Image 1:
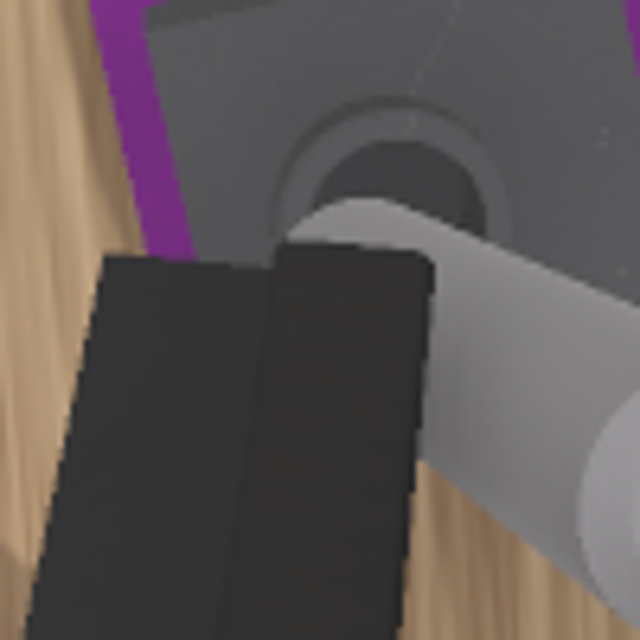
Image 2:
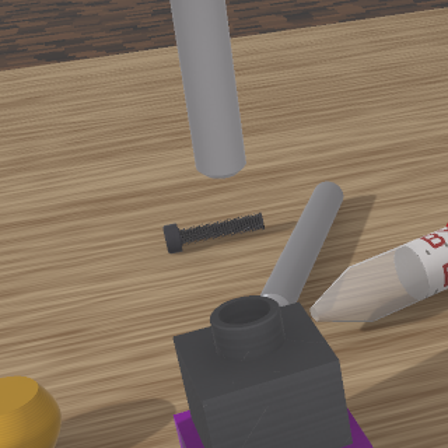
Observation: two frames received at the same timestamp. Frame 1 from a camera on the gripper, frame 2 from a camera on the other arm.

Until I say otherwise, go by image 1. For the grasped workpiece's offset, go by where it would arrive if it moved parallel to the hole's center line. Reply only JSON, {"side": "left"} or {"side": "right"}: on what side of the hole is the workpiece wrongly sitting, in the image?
{"side": "left"}

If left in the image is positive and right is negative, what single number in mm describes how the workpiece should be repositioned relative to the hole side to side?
-4.2 mm

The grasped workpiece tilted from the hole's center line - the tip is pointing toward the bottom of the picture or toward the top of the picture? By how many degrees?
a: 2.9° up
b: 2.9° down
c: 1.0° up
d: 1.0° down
b

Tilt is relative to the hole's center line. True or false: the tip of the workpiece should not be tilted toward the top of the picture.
False

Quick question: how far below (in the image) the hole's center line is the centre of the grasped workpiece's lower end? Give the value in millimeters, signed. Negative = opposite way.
-0.9

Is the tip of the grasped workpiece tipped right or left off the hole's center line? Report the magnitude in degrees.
5.5° left

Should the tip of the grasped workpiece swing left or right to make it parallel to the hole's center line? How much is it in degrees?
5.5° right
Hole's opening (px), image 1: [398, 228]
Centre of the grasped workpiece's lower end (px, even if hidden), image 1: [359, 289]
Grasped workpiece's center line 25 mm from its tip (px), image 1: [441, 339]
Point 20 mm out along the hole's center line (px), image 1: [422, 275]
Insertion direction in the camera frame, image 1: [-0.15, -0.12, 0.98]
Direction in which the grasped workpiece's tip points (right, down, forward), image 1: [-0.24, -0.07, 0.97]
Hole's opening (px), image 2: [244, 311]
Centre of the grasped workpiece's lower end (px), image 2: [222, 170]
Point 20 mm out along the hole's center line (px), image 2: [227, 227]
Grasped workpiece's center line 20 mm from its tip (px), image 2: [209, 80]
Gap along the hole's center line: 31.0 mm
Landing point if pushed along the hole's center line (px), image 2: [247, 301]
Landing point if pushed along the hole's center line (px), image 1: [328, 216]

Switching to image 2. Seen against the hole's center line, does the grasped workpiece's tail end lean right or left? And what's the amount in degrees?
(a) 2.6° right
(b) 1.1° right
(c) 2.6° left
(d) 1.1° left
a
